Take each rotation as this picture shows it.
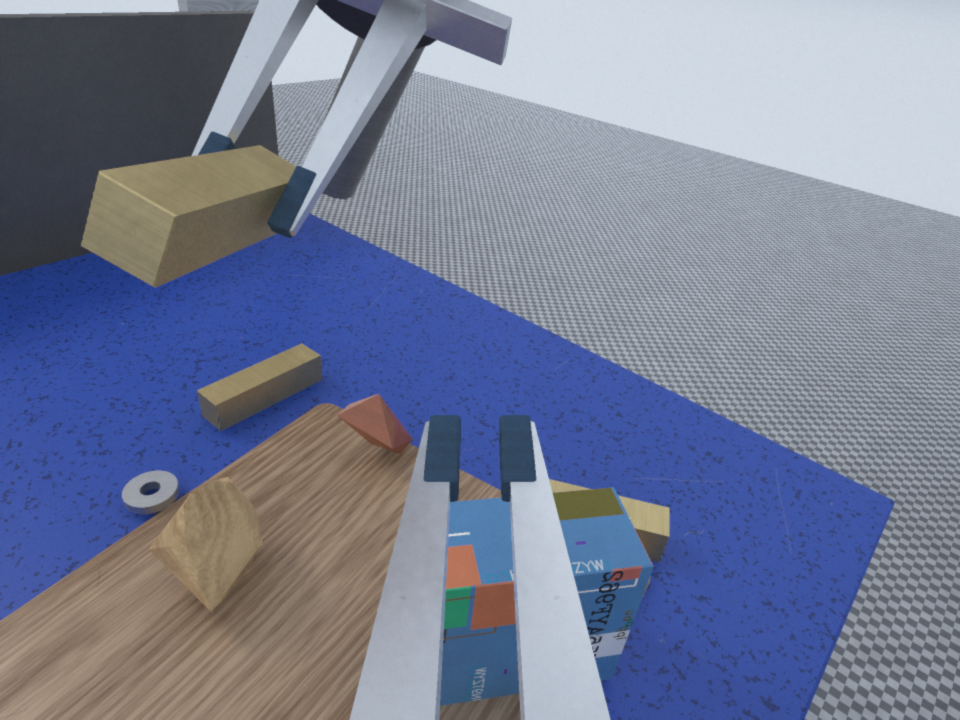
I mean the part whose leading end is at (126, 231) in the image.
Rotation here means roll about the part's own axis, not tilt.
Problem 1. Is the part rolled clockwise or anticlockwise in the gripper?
Clockwise

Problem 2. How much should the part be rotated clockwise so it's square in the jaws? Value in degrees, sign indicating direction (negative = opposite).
-9
